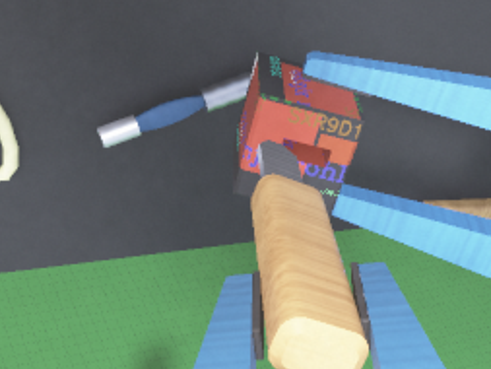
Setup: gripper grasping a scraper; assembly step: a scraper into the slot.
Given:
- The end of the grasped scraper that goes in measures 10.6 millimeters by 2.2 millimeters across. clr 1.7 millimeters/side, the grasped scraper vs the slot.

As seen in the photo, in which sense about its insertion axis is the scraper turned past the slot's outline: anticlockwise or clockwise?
clockwise
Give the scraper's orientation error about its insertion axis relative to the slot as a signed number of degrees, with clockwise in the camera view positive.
6°
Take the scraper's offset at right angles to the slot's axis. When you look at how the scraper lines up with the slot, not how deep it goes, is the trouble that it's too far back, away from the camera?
No
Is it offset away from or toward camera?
Toward
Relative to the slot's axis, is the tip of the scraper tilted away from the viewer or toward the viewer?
away
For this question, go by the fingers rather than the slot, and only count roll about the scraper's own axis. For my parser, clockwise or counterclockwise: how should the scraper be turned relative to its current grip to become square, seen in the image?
counterclockwise
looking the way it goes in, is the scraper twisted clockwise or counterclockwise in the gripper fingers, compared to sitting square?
clockwise
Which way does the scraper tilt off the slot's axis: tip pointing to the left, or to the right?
left
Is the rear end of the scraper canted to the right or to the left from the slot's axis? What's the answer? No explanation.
right
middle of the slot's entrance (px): (305, 153)
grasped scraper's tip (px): (274, 143)
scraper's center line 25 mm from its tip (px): (281, 176)
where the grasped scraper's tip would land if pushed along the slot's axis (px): (274, 143)
